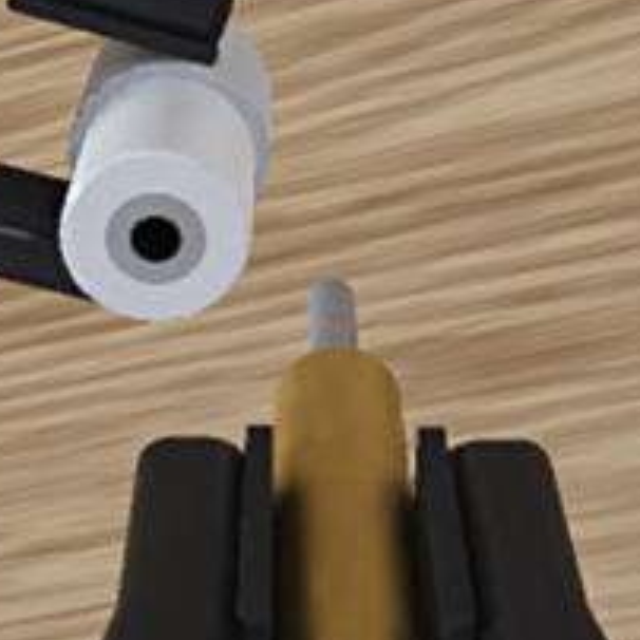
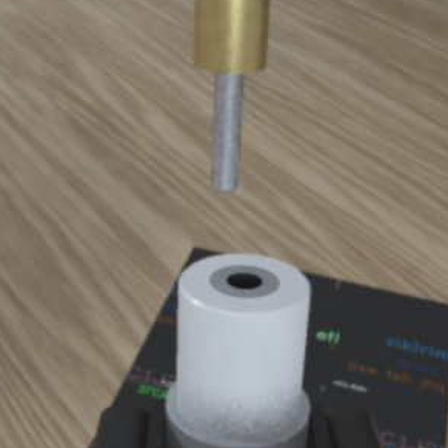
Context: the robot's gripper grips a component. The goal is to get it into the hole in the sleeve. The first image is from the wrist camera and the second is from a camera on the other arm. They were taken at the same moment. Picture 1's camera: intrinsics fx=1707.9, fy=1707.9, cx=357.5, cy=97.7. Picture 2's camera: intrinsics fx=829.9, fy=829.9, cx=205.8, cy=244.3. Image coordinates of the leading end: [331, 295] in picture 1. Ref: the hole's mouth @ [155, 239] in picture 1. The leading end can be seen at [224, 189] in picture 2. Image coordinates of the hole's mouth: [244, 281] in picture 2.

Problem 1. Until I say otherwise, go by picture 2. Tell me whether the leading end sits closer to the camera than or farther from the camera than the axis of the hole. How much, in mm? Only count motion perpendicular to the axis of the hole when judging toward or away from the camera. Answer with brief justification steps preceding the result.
Picture 2: leading end at [224, 189], hole at [244, 281]
Picture 1: leading end at [331, 295], hole at [155, 239]
Let g be the gap along the axis, d the offset away from picture 2's camera, and s the offset to the right in picture 2
s ≈ -3.4 mm
In picture 2 it looks 13.1 mm out along the axis: 0.89 g + 0.46 d + 0.01 s = 13.1
In picture 1 it looks 16.0 mm across the axis (right is positive): 0.98 d - 0.18 s = 16.0
Solving: g = 6.6 mm, d = 15.7 mm
Answer: farther, 15.7 mm
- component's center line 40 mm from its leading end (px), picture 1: [346, 577]
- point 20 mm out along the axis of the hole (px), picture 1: [137, 347]
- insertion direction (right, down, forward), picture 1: [-0.04, -0.36, 0.93]
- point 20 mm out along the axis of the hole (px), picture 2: [252, 134]
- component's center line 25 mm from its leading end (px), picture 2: [231, 11]
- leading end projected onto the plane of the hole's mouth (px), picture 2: [222, 231]
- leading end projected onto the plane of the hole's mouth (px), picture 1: [329, 261]

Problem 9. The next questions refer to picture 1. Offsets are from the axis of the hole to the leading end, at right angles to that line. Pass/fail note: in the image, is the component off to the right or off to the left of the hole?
Off to the right
